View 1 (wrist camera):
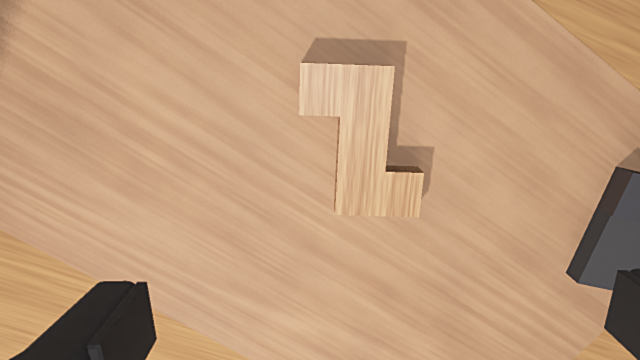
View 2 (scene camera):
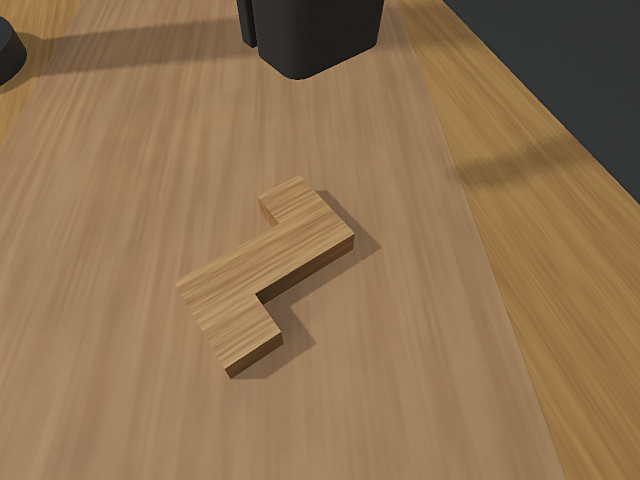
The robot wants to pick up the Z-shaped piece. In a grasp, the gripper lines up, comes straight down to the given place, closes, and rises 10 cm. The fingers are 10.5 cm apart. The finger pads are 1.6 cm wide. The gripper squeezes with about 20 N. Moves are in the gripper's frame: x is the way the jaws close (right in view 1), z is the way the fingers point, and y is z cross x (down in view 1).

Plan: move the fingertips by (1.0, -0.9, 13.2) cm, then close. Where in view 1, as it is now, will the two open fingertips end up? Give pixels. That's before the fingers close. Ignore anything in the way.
(263, 145) and (457, 141)

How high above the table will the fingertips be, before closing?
0.5 cm

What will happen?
It's held firmly, and lifts cleanly.

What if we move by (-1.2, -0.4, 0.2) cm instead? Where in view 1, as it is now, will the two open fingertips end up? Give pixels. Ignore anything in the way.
(102, 292) and (557, 281)

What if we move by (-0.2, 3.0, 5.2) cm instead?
(212, 292) and (489, 285)
